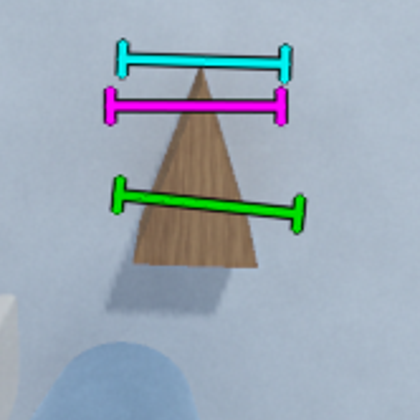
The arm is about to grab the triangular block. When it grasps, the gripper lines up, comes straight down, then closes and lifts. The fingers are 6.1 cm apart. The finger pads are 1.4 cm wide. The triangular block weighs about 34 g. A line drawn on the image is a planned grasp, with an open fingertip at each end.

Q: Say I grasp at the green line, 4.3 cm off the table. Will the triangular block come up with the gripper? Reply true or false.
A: false
